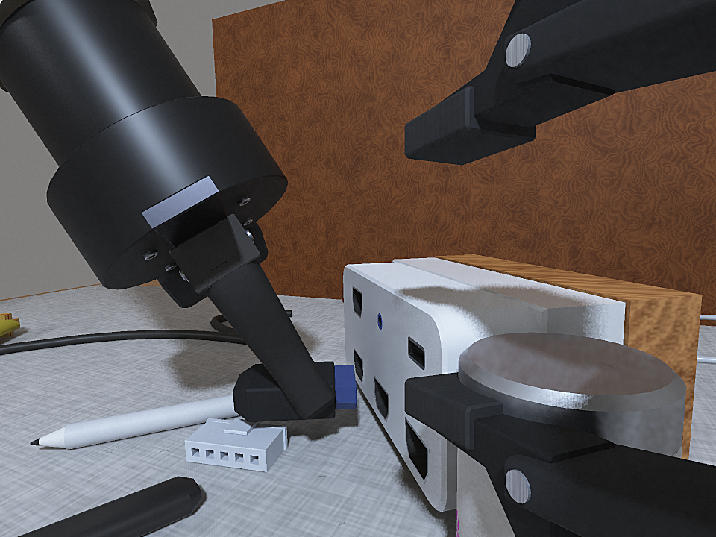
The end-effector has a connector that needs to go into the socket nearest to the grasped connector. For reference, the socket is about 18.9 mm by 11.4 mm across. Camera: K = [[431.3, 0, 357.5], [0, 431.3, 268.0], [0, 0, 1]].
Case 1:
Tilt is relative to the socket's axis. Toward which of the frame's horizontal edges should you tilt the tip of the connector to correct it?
Toward the top edge

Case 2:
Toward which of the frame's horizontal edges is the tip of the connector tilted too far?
Toward the bottom edge

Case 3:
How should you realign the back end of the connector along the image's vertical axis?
Tilt it down

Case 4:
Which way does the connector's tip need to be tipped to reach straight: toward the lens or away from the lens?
Away from the lens, by 8.4°.

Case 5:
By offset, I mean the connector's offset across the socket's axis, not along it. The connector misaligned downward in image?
No

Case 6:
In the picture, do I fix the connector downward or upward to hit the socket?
Fix it downward in the picture.

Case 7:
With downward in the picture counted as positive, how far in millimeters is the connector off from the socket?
-6 mm
